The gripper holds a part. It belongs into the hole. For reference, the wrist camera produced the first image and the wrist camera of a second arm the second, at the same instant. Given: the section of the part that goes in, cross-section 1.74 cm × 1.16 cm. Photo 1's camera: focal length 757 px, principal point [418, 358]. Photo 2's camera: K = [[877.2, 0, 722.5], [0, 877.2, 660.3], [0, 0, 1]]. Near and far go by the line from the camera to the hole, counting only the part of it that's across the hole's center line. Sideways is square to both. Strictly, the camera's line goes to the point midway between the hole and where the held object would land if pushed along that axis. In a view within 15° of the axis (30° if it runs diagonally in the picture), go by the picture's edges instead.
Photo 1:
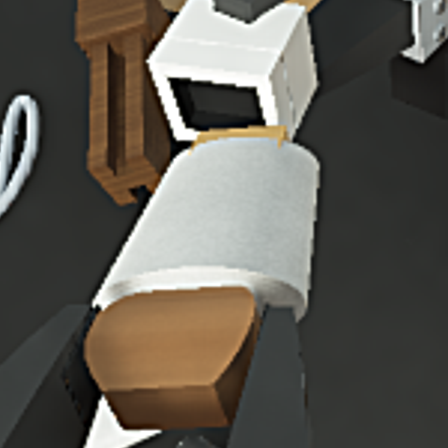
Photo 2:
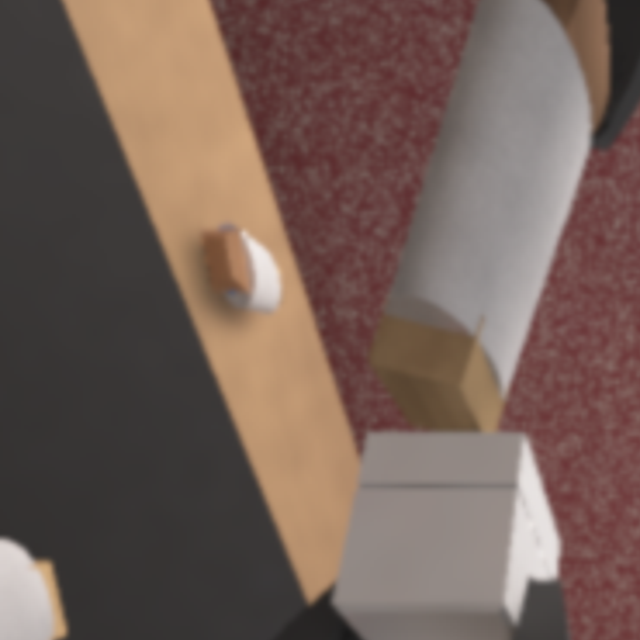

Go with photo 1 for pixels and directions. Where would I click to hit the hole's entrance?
[219, 109]
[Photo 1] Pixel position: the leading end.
[249, 153]
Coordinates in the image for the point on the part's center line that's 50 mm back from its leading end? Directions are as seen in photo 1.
[196, 316]
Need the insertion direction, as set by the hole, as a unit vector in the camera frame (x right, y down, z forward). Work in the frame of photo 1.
[0.22, -0.82, 0.53]
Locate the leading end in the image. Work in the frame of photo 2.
[433, 407]
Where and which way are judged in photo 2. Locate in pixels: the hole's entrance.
[472, 492]
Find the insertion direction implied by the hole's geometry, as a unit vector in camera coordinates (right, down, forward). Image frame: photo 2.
[0.00, 0.91, -0.41]
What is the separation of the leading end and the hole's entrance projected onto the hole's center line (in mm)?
7.3 mm
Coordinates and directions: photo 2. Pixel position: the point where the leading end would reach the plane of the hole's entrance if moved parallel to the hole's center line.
[425, 453]
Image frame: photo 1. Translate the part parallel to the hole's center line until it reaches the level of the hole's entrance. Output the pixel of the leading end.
[261, 129]
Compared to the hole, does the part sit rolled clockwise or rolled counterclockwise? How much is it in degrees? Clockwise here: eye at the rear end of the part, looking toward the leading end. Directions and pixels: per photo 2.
counterclockwise, 5°
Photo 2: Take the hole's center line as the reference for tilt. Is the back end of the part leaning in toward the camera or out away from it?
toward
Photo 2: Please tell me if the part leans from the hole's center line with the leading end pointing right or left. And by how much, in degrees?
left, 8°
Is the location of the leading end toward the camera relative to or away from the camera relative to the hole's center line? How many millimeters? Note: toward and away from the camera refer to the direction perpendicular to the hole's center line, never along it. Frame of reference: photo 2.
toward, 6.4 mm
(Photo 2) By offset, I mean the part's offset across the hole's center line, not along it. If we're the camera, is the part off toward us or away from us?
toward us
